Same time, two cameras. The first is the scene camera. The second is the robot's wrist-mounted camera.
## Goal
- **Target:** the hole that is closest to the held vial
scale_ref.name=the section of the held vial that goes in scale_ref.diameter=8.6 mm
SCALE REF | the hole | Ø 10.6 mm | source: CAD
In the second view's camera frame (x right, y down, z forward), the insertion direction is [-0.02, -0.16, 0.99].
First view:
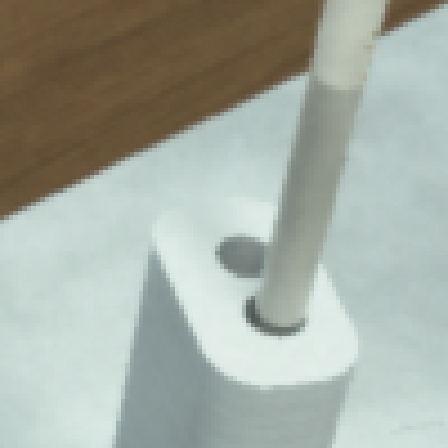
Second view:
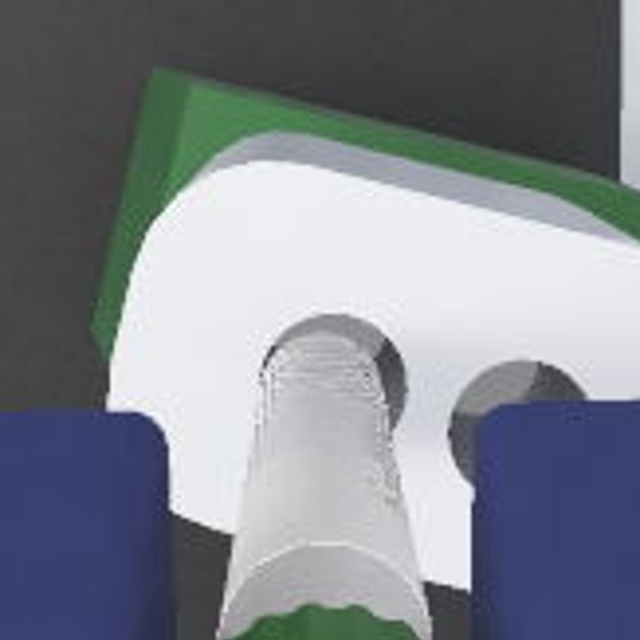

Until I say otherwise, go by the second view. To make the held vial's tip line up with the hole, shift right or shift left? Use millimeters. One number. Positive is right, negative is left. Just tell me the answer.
0.9
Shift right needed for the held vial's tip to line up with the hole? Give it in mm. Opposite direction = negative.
0.9
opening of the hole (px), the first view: (275, 314)
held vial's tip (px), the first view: (280, 310)
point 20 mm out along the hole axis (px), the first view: (296, 225)
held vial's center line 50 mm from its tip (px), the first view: (338, 74)
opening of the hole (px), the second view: (333, 387)
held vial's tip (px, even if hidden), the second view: (321, 391)
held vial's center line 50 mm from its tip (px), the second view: (323, 525)
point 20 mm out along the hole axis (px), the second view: (335, 429)
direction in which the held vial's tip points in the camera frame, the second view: [-0.02, -0.16, 0.99]
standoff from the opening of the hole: 1.7 mm
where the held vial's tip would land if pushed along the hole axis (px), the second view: (321, 388)
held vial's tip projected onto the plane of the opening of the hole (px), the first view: (278, 317)
